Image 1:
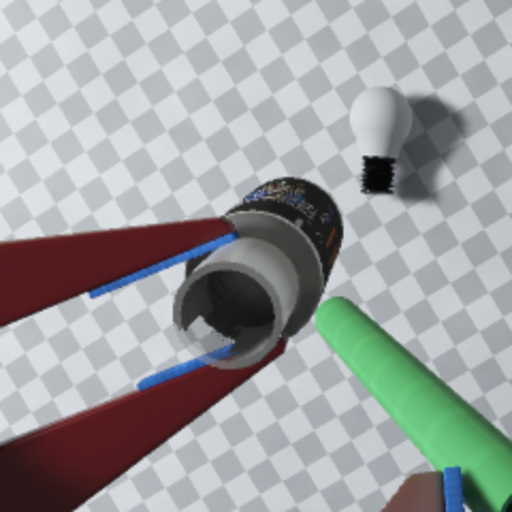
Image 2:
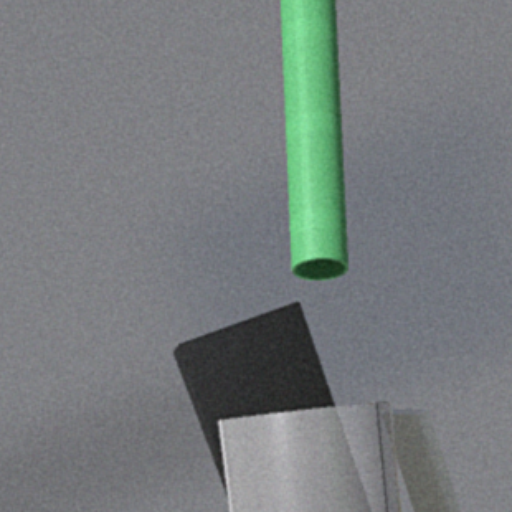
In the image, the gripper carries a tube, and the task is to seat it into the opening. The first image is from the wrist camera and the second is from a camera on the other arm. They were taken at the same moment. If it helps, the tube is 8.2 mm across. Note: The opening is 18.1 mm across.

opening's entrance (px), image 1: (227, 316)
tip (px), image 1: (337, 319)
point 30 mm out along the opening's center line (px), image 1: (200, 353)
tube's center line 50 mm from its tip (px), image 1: (405, 388)
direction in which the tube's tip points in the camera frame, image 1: [-0.27, -0.24, 0.93]
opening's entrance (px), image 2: (304, 411)
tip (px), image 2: (320, 269)
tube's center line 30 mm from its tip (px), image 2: (311, 71)
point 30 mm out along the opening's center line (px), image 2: (276, 154)
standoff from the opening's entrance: 20.0 mm
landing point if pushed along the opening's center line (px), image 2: (334, 409)
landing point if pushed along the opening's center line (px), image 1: (343, 297)

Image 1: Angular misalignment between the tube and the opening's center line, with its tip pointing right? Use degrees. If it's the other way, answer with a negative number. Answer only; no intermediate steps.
-14.1

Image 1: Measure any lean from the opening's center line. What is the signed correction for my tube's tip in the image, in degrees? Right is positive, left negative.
14.1°

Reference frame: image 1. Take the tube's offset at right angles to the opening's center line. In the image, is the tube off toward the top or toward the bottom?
Top

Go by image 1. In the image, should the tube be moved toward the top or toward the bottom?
Bottom

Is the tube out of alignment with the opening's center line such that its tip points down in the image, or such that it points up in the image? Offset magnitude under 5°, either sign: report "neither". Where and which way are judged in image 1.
neither

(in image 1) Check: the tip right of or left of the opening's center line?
right

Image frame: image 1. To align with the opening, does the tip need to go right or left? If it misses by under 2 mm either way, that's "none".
left
